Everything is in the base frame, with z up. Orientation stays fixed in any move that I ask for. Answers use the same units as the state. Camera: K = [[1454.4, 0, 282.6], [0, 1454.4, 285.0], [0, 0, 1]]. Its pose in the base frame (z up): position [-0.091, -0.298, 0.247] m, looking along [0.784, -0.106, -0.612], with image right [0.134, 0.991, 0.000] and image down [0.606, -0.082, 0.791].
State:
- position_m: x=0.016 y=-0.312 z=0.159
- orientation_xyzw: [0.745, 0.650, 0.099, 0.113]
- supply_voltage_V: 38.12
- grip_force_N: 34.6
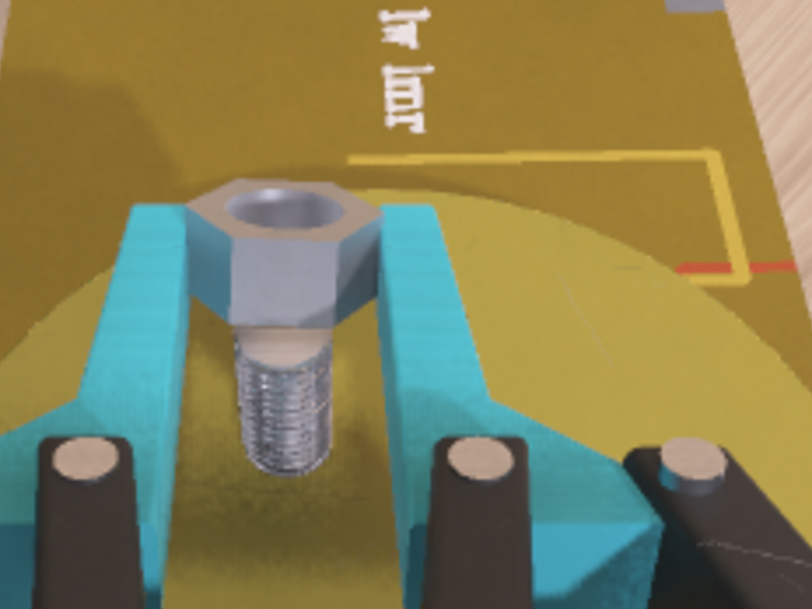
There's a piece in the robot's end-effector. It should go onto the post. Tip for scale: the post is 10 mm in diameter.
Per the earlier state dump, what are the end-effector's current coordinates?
x=0.016 y=-0.312 z=0.159
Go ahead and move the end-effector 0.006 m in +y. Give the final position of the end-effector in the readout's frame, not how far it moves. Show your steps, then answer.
Now at x=0.016 y=-0.312 z=0.159
Move by x=0.000 y=0.006 z=0.000
x: 0.016 + 0.000 = 0.016
y: -0.312 + 0.006 = -0.306
z: 0.159 + 0.000 = 0.159
Answer: x=0.016 y=-0.306 z=0.159
